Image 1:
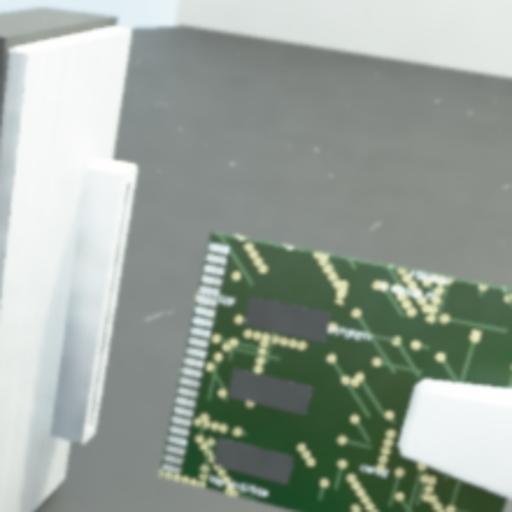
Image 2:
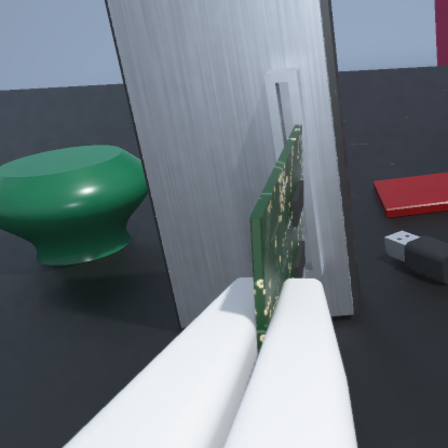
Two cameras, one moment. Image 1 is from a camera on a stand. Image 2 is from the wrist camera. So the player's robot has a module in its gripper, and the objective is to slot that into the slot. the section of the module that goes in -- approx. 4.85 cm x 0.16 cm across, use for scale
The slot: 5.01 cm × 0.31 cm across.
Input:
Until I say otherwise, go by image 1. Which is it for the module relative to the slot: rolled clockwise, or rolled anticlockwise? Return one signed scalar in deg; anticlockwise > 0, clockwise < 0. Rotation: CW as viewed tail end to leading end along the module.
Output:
-6
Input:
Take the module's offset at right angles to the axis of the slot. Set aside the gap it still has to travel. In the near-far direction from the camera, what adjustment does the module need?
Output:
Move it nearer the camera.
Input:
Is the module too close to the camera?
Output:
No.
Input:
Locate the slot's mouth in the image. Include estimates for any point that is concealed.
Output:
[108, 311]
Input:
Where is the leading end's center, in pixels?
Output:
[184, 357]
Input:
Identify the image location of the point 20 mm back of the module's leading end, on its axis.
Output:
[287, 381]
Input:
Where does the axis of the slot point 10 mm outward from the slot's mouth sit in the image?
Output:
[158, 322]
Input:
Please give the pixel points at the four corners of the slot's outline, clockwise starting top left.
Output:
[126, 183], [131, 180], [92, 426], [87, 431]
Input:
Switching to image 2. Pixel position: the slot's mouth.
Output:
[295, 182]
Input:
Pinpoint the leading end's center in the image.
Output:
[300, 226]
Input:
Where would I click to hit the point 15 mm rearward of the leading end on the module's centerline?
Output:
[294, 250]
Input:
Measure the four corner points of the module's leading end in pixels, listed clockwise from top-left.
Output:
[295, 126], [302, 126], [306, 315], [299, 315]
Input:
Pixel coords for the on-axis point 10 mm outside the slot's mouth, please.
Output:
[290, 194]
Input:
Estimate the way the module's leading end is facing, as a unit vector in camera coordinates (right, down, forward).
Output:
[0.00, -0.39, 0.92]
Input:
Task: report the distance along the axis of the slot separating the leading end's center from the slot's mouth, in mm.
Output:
15.7
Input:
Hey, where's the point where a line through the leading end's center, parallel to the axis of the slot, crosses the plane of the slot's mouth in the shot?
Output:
[306, 205]
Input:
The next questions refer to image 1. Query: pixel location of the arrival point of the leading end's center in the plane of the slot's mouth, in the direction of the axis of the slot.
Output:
[106, 339]
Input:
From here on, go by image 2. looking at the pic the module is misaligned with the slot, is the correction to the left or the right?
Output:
to the left
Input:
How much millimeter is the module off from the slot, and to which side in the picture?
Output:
4.5 mm to the right
